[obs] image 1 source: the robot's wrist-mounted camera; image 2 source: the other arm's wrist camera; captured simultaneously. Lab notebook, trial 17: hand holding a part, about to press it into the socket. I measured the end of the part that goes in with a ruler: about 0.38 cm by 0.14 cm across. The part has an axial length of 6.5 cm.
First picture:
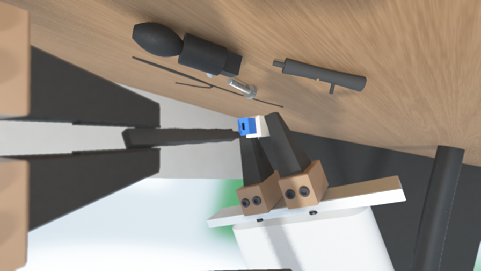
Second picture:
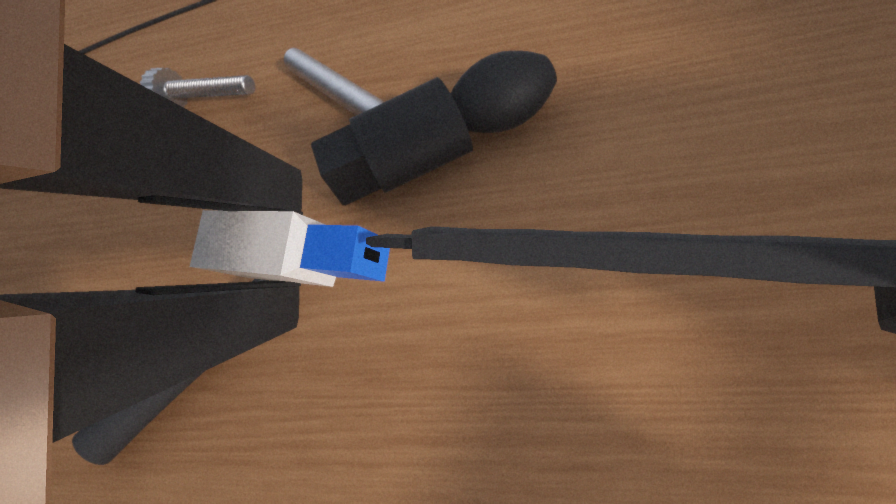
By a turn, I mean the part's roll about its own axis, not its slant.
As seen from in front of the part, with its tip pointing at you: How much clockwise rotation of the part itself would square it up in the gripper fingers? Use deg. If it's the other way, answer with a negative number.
-26
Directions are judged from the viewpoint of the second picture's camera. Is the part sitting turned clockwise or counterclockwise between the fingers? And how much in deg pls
counterclockwise, 26°
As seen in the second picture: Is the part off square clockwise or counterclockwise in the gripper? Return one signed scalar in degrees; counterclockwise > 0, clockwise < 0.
26
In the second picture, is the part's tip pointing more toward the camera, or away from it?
away
